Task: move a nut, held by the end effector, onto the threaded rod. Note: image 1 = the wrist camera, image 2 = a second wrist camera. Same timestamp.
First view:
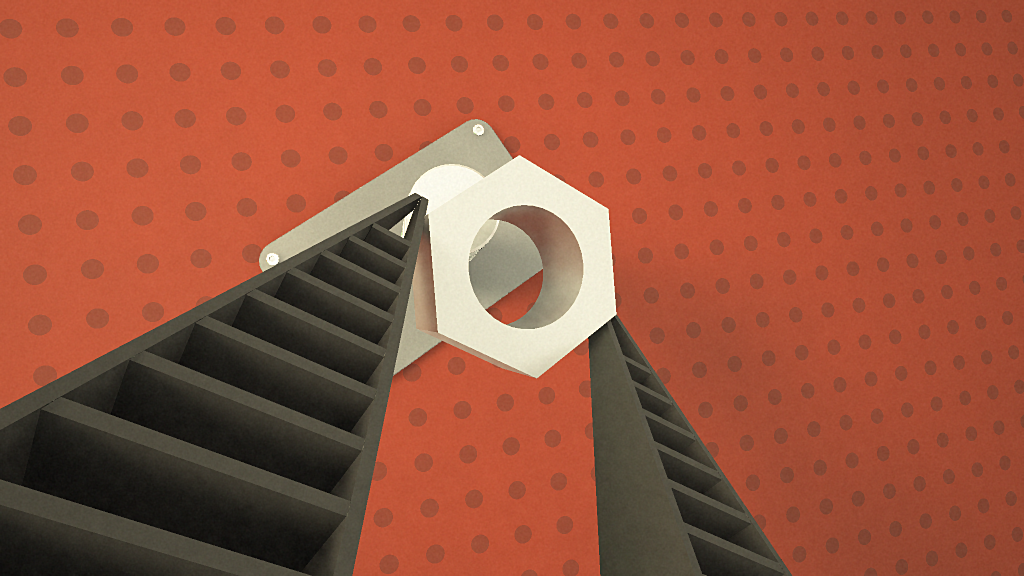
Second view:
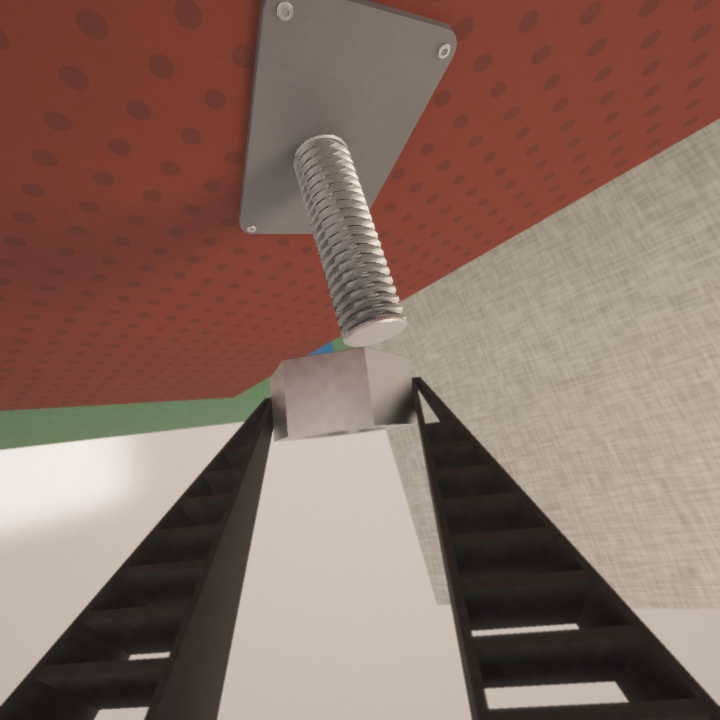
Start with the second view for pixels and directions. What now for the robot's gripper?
Tilt the nut's rear end 9° right, pivoting on its leading end. Move the nut 15.1 mm right and 11.0 mm farther from the camera. Then guide it straight on.
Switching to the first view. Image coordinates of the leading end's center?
[494, 272]
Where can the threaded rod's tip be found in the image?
[455, 208]
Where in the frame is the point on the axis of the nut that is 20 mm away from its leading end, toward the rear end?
[527, 267]
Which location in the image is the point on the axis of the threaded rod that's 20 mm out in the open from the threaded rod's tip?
[466, 187]
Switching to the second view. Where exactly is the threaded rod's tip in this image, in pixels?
[375, 334]
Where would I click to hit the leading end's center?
[337, 366]
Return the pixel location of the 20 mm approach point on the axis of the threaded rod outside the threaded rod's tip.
[392, 389]
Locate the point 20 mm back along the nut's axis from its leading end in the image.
[344, 431]
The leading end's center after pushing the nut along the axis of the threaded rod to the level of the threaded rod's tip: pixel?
[329, 337]
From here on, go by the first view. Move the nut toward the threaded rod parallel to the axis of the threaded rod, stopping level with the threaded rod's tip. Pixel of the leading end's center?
[486, 277]
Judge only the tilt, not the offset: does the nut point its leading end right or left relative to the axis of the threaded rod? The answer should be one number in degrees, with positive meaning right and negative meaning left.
-8
